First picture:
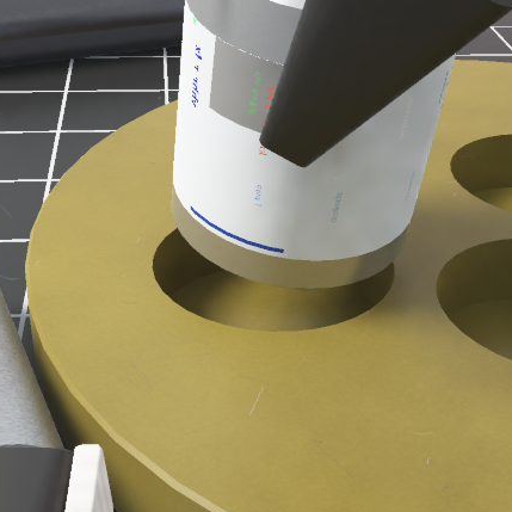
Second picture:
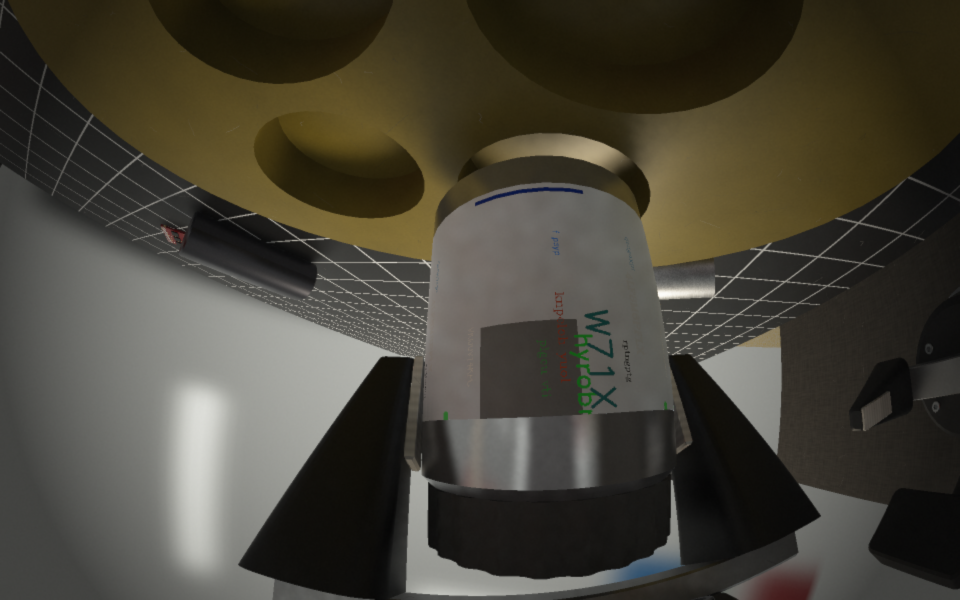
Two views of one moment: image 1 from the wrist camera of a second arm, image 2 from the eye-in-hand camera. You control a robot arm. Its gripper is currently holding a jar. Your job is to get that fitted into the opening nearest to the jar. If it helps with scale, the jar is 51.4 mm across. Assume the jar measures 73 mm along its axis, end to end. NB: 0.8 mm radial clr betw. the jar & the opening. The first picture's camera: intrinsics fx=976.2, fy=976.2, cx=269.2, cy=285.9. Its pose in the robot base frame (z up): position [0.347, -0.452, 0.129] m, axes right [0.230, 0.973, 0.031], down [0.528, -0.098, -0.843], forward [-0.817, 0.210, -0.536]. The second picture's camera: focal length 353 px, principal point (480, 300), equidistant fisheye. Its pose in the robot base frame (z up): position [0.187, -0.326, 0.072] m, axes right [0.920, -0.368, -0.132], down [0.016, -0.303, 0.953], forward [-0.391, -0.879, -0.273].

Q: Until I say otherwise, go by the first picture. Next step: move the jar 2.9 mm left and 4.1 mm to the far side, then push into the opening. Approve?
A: No. That move goes the wrong way. Swing the jar's back end 5° left and 8° to the far side, pivoting on its leading end. Shift the jar 2.9 mm left and 4.1 mm to the near side. Then guide it straight in.
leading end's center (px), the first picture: (288, 218)
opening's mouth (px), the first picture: (273, 262)
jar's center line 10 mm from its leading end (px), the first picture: (295, 180)
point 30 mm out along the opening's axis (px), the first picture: (278, 135)
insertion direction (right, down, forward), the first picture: [-0.03, 0.84, 0.54]
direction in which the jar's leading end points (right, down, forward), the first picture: [-0.12, 0.75, 0.65]
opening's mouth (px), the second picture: (553, 200)
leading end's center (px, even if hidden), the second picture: (536, 221)
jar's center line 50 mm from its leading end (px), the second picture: (548, 427)
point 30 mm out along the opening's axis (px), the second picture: (546, 305)
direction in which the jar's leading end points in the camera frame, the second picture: [0.01, -0.93, 0.38]
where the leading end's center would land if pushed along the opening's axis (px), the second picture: (538, 193)
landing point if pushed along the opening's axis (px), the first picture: (287, 253)
